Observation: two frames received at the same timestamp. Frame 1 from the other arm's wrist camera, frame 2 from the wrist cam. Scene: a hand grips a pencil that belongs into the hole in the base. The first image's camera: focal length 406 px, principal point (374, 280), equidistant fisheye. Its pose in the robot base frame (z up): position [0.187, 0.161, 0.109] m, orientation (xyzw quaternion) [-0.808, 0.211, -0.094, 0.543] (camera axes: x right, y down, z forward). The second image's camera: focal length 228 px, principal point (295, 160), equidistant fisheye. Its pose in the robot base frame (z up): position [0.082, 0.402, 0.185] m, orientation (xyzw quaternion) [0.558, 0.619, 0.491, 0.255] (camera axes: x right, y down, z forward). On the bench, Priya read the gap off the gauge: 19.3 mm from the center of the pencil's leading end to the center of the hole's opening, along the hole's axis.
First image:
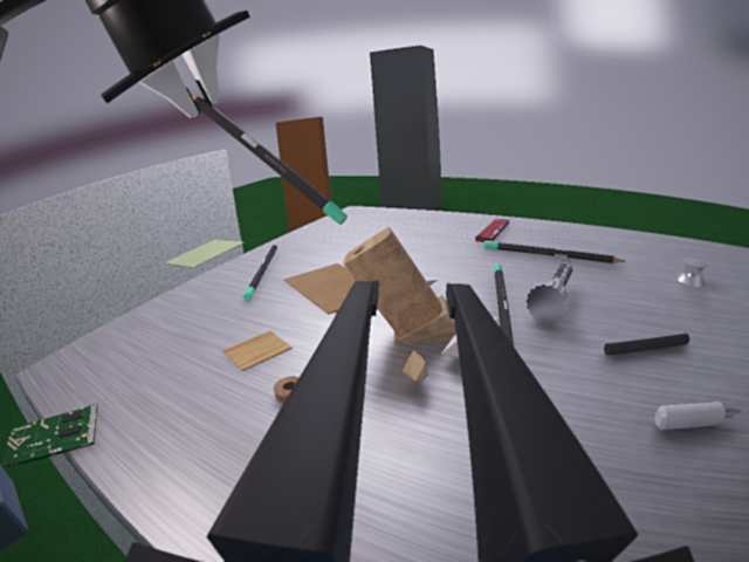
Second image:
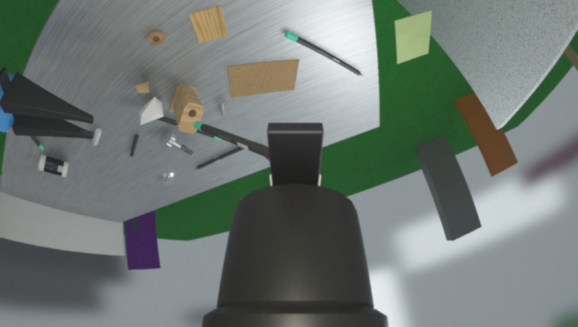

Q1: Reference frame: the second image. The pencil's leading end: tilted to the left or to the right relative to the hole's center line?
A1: Left

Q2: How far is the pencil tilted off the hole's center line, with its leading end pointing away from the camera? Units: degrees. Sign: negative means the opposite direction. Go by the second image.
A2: 6

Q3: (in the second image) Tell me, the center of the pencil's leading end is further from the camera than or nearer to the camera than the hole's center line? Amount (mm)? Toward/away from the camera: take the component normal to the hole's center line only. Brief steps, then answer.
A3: The second image: leading end at (196, 124), hole at (192, 113)
The first image: leading end at (344, 221), hole at (358, 250)
Let g be the gap along the axis, d the offset away from the second image's camera, and s the offset to the right in the second image
s ≈ -0.6 mm
In the second image it looks 11.6 mm out along the axis: 0.43 g + 0.9 d = 11.6
In the first image it looks 19.0 mm out along the axis: 0.97 g + 0.1 d + 0.2 s = 19.0
Solving: g = 19.3 mm, d = 3.7 mm
Answer: Further, 3.7 mm

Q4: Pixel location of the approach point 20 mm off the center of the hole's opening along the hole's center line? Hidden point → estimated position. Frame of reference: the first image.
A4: (339, 223)

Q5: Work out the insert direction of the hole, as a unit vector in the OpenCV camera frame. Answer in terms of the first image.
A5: [0.56, 0.77, 0.31]

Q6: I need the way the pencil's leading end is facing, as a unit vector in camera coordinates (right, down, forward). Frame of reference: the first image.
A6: [0.76, 0.64, 0.03]

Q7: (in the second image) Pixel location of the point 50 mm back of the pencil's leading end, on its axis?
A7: (223, 135)

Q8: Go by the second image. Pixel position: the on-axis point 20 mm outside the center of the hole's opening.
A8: (195, 121)

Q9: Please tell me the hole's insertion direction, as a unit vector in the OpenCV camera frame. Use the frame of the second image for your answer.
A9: [-0.53, -0.56, 0.64]

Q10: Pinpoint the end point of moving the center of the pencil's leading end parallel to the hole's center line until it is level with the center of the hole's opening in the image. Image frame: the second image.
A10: (192, 116)

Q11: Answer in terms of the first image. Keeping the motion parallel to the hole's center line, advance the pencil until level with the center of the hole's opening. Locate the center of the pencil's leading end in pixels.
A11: (363, 246)

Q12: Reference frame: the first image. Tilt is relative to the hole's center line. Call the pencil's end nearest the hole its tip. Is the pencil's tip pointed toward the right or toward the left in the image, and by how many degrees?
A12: Toward the right, 14°

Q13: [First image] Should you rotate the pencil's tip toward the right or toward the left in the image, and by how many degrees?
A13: Toward the left, 14°
